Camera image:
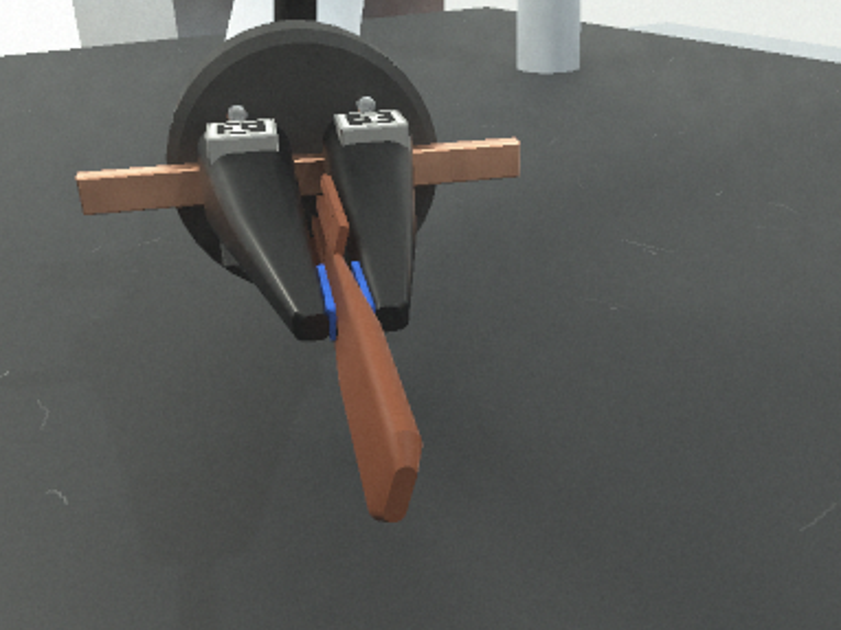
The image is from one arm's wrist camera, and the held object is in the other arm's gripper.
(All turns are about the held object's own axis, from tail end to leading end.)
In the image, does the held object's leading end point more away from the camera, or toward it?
toward
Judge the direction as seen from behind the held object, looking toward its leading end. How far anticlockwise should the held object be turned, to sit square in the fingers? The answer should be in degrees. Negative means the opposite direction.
-17
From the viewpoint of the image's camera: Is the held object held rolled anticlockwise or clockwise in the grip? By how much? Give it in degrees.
17° clockwise
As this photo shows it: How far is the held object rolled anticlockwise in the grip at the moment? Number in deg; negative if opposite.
-17
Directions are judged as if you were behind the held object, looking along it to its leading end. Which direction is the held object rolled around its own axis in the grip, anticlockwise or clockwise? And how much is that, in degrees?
17° anticlockwise
